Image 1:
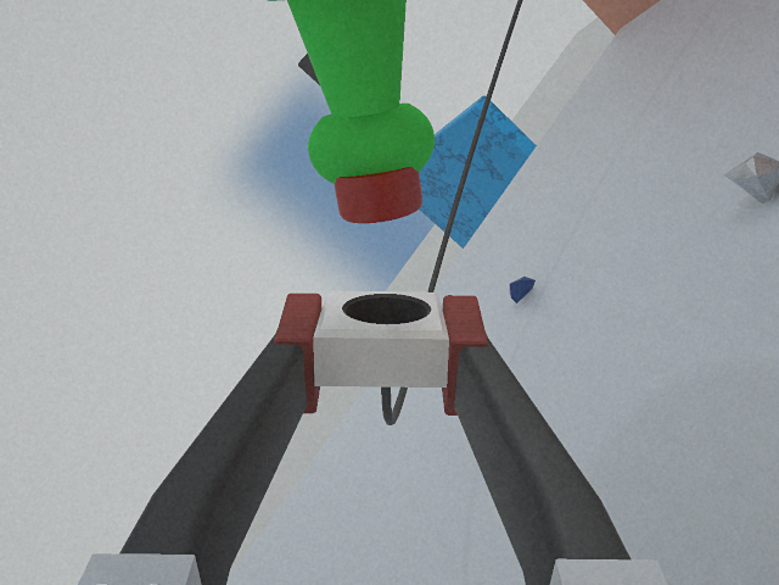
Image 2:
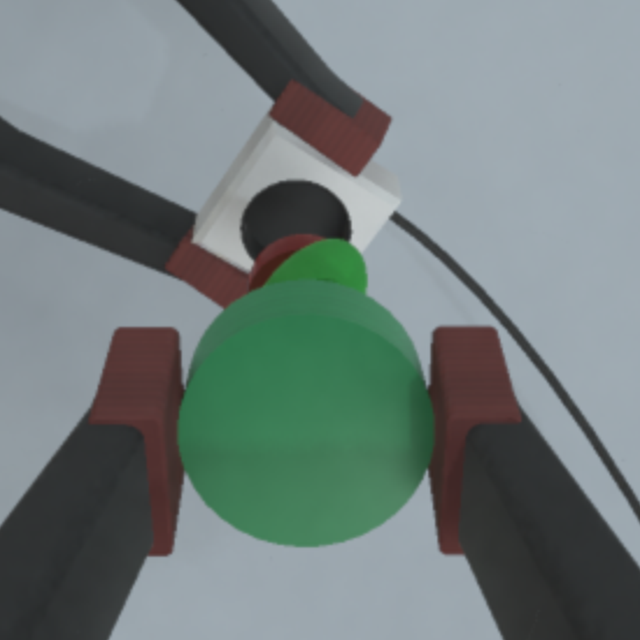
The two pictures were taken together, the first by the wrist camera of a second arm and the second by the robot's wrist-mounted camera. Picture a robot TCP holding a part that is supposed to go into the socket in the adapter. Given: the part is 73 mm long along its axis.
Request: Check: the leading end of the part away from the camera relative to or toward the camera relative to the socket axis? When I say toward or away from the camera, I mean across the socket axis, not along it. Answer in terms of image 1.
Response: away

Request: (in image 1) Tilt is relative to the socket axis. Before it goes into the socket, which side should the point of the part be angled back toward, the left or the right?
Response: It should be angled back toward the left.

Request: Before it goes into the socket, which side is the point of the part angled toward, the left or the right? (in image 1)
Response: It's angled toward the right.

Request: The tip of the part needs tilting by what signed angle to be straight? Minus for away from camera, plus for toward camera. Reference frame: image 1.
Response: +5°
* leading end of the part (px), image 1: (381, 210)
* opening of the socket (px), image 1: (386, 307)
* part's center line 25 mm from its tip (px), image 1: (367, 118)
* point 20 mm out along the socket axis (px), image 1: (387, 241)
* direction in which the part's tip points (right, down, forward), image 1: [0.14, 0.90, 0.40]
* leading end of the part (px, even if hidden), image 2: (303, 286)
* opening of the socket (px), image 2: (296, 230)
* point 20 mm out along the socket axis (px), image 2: (295, 271)
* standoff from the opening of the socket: 29 mm
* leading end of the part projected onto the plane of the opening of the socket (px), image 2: (304, 227)
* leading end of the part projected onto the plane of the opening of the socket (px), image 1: (380, 306)

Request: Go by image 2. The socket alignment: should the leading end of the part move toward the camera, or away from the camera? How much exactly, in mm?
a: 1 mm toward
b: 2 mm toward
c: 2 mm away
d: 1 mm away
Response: d

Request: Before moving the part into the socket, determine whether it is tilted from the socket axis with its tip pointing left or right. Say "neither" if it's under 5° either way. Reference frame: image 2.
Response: neither
